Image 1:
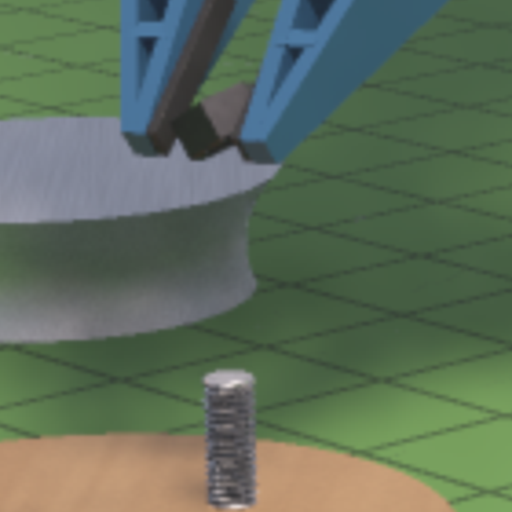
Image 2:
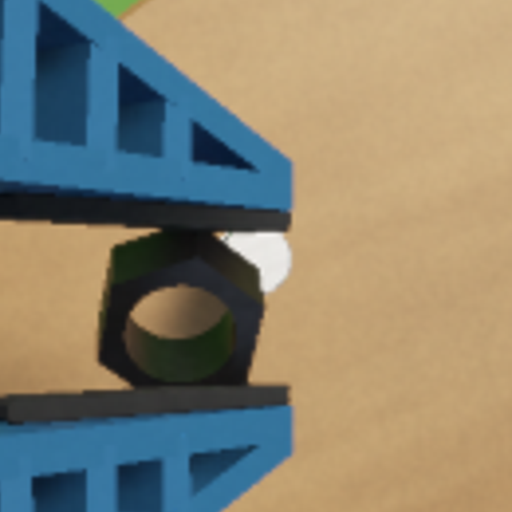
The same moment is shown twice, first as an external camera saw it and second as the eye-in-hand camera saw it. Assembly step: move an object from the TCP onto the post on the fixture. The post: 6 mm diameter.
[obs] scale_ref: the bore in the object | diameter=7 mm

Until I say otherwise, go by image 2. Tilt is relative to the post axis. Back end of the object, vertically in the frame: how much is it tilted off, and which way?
33°, down

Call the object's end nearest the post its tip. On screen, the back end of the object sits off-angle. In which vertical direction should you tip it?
Up

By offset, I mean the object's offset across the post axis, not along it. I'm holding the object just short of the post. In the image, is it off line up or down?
down

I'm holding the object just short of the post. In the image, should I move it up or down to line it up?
up
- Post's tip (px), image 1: (228, 377)
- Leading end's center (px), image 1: (231, 141)
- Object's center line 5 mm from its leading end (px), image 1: (210, 103)
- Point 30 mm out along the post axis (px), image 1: (220, 117)
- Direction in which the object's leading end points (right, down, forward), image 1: [0.48, 0.88, -0.04]
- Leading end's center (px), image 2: (177, 292)
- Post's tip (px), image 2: (256, 258)
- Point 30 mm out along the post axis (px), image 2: (320, 233)
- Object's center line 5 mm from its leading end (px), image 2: (180, 334)
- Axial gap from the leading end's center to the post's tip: 25.2 mm
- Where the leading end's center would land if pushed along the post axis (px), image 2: (151, 302)
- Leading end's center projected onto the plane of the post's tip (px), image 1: (238, 356)

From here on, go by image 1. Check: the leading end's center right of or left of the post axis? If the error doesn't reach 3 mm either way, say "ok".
ok
